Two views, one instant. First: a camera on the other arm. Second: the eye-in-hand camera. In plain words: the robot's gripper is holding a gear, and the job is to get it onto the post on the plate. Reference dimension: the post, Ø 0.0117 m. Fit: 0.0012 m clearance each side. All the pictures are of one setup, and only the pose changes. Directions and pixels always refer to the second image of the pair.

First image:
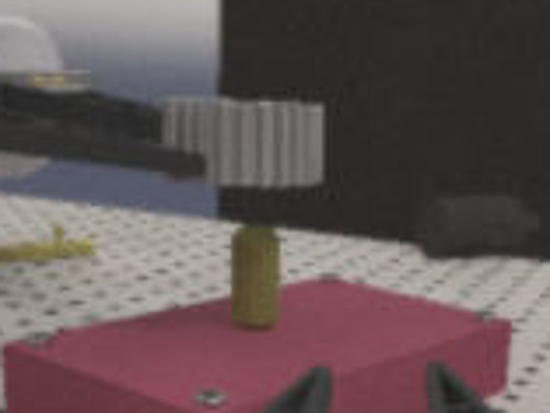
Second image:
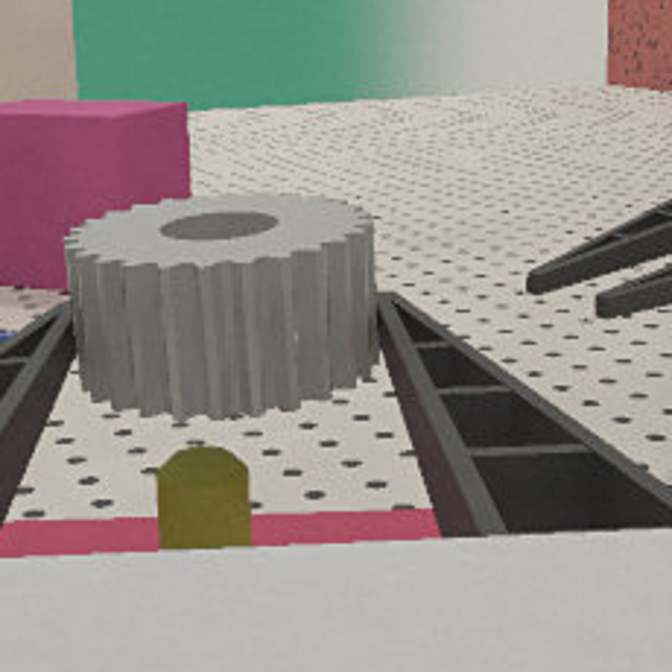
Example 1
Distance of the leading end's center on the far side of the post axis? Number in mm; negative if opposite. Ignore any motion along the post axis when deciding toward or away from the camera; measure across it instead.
-0.9
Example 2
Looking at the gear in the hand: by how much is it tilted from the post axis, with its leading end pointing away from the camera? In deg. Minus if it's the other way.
3
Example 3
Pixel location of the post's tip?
x=201, y=456
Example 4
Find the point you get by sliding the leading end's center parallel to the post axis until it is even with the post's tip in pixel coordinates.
x=234, y=457
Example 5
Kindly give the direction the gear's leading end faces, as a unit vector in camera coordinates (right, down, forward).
[0.06, 0.96, 0.29]

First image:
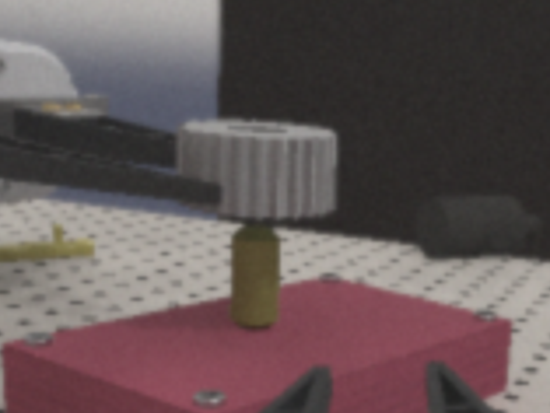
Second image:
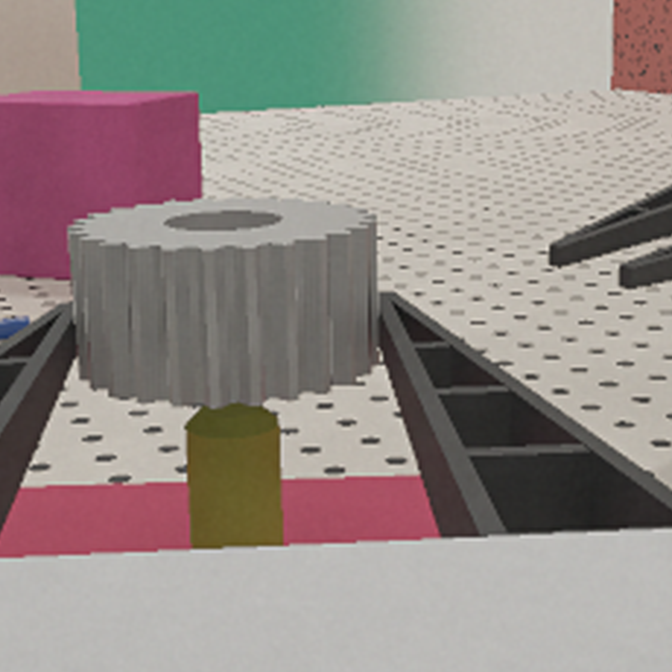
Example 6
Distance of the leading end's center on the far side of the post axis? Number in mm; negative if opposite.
-0.1
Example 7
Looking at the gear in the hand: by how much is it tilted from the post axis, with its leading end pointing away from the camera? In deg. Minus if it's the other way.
0
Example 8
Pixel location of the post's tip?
x=231, y=407
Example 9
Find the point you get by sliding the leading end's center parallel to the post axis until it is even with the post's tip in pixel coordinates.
x=231, y=408
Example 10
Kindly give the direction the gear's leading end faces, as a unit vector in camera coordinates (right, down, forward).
[0.03, 0.97, 0.23]

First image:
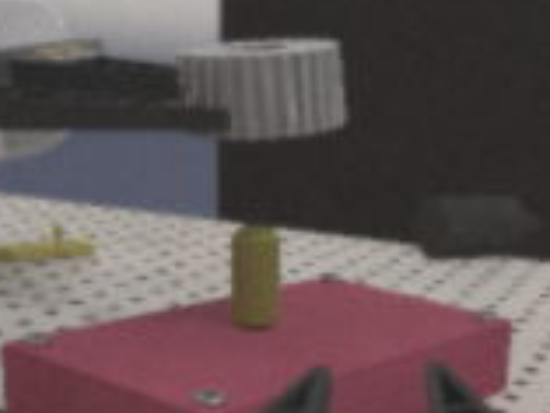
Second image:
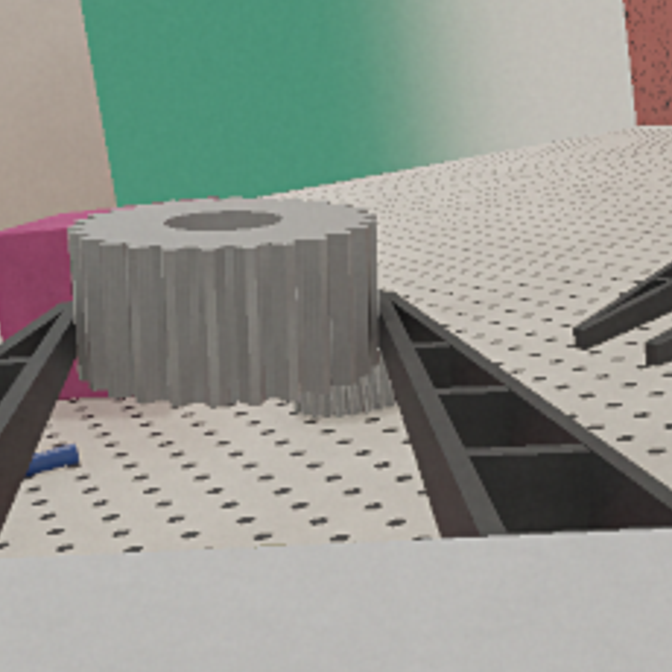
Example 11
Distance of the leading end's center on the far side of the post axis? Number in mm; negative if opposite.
2.3
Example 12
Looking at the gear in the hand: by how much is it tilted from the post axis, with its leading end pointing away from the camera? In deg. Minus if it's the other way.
3
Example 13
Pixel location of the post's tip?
x=262, y=556
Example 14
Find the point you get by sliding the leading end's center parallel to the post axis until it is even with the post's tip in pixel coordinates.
x=261, y=549
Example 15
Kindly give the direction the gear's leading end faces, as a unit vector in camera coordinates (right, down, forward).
[0.03, 0.97, 0.23]

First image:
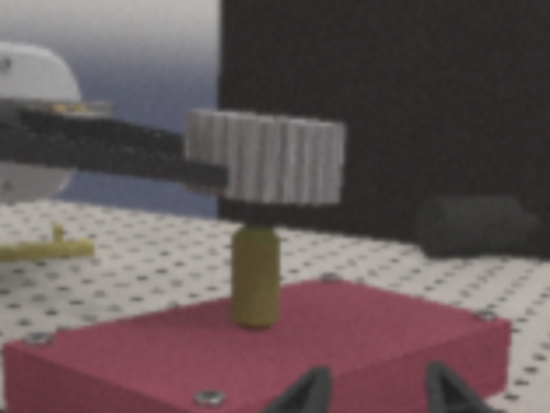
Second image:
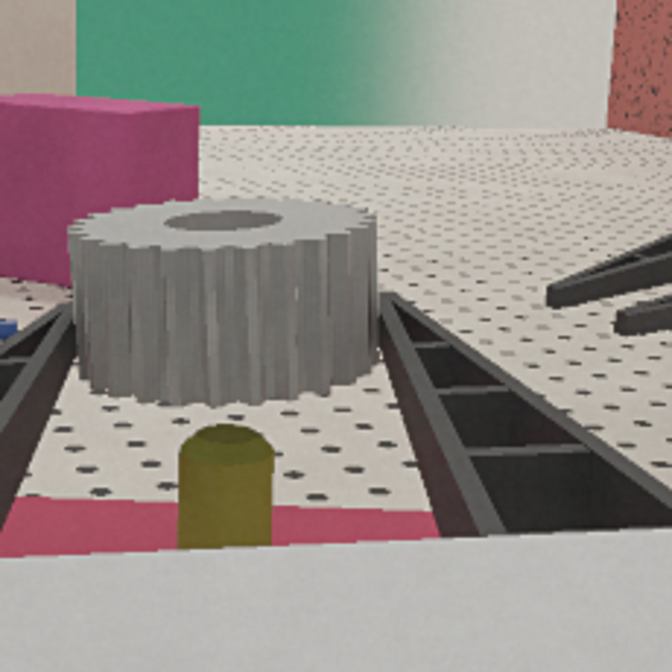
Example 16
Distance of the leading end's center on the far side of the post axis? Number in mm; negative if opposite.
1.6
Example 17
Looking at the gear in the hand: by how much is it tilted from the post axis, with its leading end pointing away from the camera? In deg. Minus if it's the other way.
0
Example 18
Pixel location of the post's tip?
x=227, y=433
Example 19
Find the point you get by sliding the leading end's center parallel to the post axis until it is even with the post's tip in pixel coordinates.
x=227, y=429
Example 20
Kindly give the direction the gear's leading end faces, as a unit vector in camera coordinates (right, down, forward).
[0.03, 0.97, 0.23]
